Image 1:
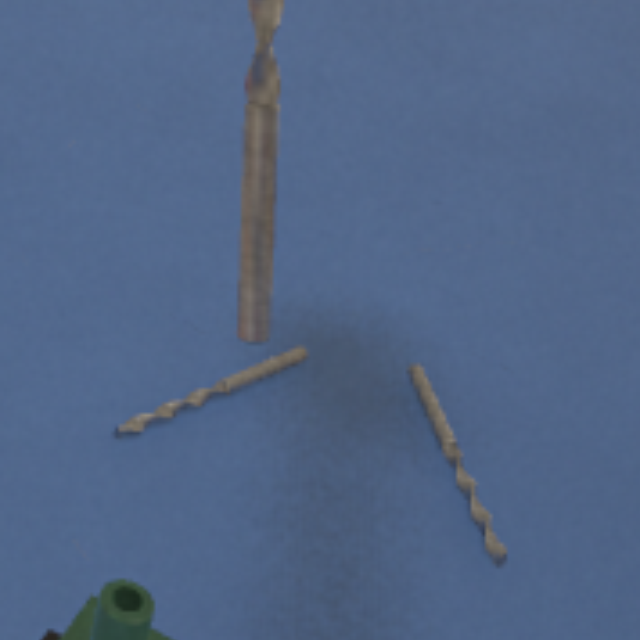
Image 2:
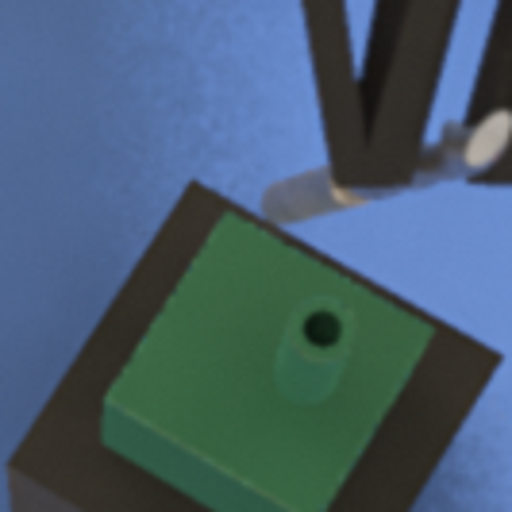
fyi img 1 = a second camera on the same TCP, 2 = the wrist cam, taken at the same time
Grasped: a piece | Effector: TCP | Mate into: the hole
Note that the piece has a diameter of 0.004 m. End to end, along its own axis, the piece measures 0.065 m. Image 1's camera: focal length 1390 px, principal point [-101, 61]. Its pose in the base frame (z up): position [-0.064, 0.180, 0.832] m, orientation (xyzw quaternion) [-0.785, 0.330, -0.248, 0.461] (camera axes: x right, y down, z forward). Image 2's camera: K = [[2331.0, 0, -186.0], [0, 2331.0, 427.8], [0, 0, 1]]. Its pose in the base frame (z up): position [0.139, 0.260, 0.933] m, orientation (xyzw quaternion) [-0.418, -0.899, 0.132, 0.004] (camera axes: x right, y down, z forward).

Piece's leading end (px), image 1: [253, 338]
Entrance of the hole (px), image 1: [127, 599]
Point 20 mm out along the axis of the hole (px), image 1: [152, 487]
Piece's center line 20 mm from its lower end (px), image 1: [259, 178]
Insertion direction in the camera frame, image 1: [-0.09, 0.89, 0.45]
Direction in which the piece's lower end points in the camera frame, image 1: [0.01, 0.98, 0.19]
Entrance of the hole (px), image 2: [322, 328]
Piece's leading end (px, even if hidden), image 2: [281, 203]
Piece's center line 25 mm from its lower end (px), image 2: [344, 184]
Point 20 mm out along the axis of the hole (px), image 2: [344, 272]
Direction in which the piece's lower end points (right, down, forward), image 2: [0.00, -0.03, 1.00]
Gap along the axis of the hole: 44.0 mm
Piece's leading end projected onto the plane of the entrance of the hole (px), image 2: [245, 338]
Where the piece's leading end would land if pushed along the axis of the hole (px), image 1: [187, 598]
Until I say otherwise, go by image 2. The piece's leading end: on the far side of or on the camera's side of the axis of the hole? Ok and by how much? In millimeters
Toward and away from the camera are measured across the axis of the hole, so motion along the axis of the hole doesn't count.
3.6 mm to the camera's side
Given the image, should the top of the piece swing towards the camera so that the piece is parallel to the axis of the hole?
No
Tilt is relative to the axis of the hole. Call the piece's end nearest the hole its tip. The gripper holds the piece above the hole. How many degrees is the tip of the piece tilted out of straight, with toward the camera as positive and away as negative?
-13°
